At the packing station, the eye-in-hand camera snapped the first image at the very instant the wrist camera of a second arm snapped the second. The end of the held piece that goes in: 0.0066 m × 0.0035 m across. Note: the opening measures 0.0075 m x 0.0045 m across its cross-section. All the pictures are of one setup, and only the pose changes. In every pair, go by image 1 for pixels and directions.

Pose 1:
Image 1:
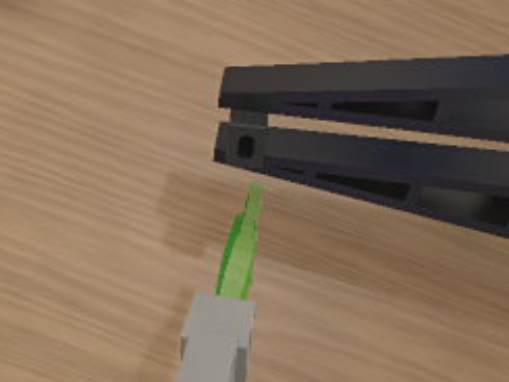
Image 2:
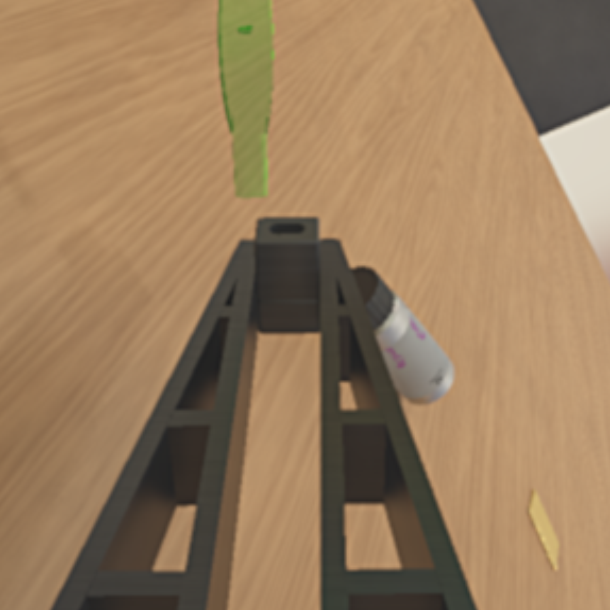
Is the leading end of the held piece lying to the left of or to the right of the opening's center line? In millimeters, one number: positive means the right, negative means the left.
3.2

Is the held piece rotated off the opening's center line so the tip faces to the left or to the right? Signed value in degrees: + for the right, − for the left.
7

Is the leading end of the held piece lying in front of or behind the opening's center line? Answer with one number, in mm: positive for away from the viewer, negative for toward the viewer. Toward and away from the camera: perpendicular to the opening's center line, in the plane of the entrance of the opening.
6.9
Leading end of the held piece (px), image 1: [256, 191]

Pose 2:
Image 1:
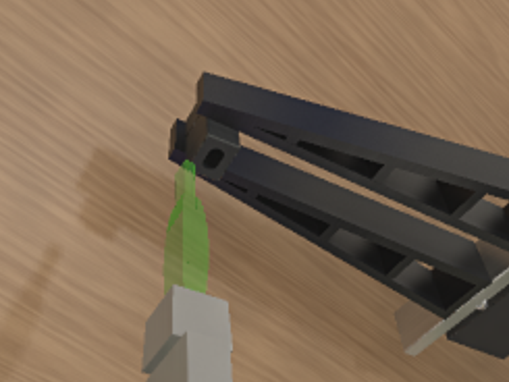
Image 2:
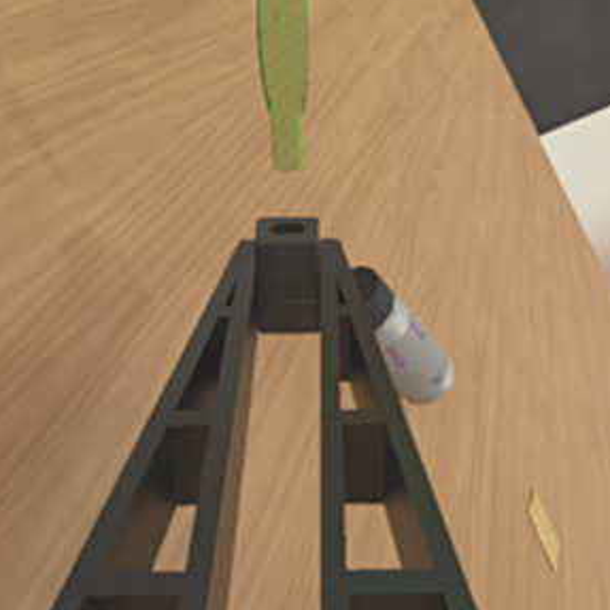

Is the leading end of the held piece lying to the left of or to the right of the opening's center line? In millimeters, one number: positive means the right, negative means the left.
-7.5

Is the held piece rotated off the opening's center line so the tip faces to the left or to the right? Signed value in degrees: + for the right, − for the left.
0

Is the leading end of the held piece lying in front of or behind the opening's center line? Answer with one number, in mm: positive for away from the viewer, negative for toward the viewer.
-4.3
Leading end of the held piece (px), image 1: [185, 170]

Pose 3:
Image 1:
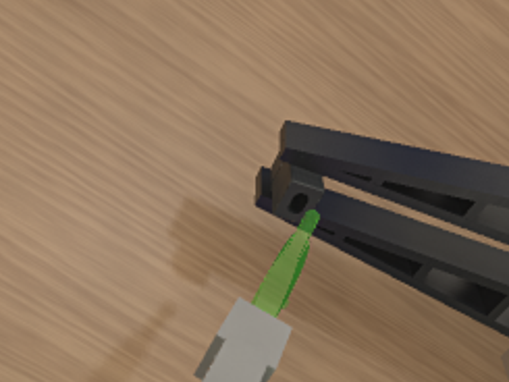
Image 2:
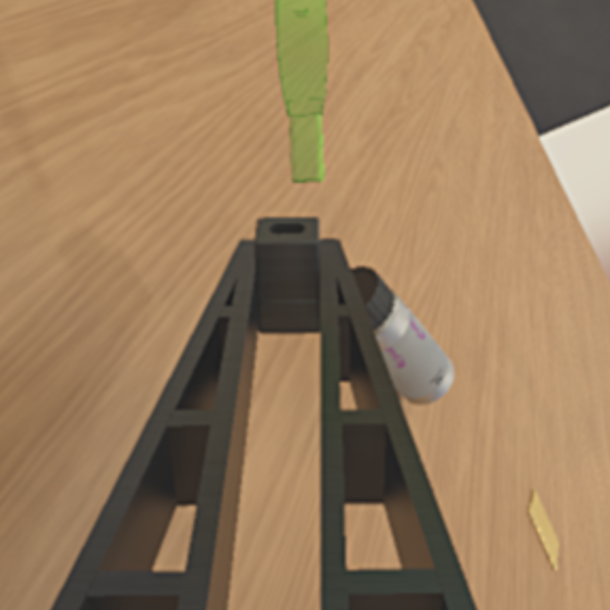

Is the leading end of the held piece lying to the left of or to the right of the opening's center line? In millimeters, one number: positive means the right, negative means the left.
2.8

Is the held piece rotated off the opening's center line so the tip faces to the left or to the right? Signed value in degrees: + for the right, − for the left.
18

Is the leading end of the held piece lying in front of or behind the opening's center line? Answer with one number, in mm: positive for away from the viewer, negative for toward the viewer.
-3.5
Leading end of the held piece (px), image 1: [310, 219]

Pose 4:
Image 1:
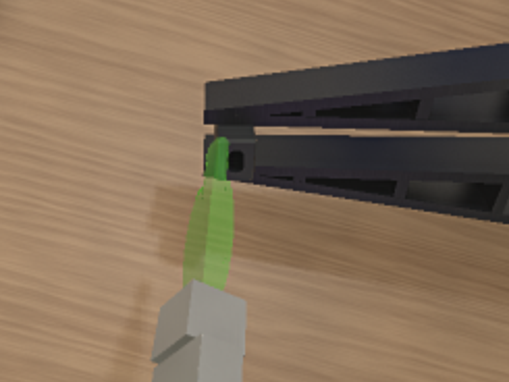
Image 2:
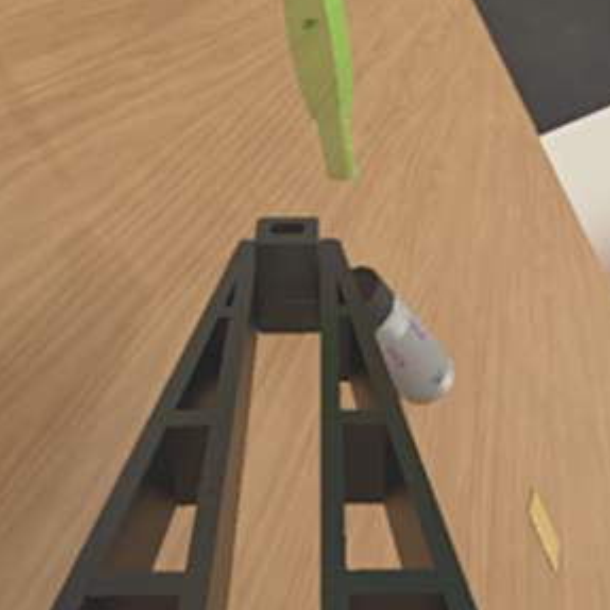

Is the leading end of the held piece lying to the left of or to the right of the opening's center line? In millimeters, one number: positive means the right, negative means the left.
-4.2

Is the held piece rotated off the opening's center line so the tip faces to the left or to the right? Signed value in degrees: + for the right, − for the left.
7

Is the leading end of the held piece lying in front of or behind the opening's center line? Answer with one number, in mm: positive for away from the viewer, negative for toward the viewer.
-12.0
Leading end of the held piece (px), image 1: [218, 146]

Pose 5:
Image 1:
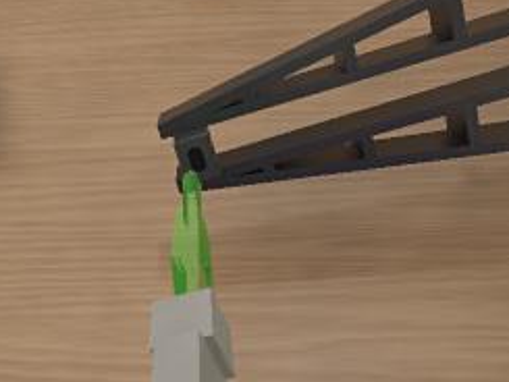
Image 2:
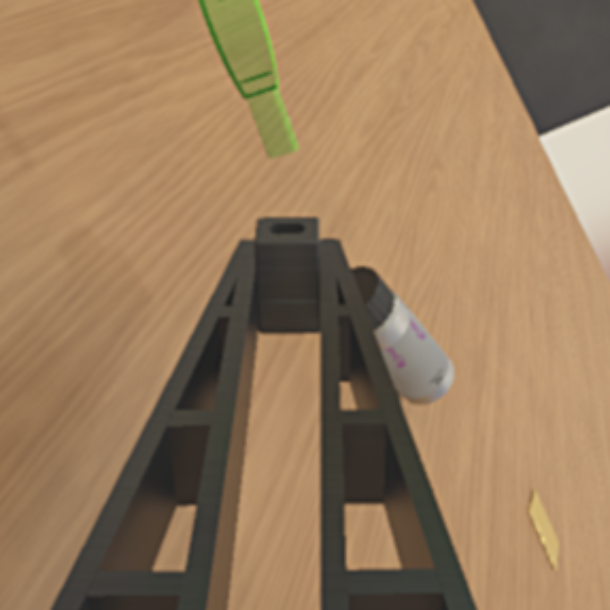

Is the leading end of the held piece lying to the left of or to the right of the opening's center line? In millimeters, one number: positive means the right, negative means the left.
-1.7

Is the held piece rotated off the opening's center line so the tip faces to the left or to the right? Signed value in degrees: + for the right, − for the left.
3

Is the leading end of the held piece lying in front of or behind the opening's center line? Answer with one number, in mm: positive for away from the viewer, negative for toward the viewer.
0.7
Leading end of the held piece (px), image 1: [192, 181]
